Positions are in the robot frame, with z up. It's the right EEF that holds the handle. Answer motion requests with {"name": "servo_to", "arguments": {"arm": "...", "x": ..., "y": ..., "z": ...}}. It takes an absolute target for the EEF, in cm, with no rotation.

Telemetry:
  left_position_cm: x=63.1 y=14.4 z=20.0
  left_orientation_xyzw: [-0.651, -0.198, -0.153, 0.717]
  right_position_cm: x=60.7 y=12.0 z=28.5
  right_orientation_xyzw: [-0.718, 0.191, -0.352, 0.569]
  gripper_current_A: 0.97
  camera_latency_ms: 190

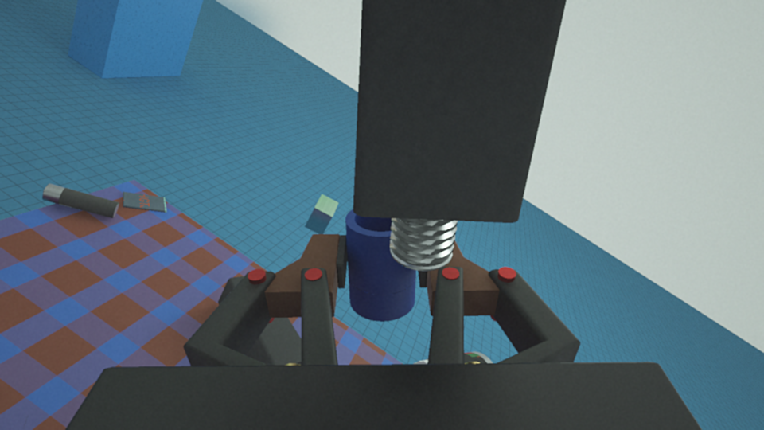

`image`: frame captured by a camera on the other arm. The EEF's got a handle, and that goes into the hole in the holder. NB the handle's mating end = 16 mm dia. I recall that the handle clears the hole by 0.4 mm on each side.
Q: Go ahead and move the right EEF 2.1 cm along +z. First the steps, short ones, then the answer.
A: Now at x=60.7 y=12.0 z=28.5
Move by x=0.0 y=0.0 z=2.1
x: 60.7 + 0.0 = 60.7
y: 12.0 + 0.0 = 12.0
z: 28.5 + 2.1 = 30.6
So: {"name": "servo_to", "arguments": {"arm": "right", "x": 60.7, "y": 12.0, "z": 30.6}}
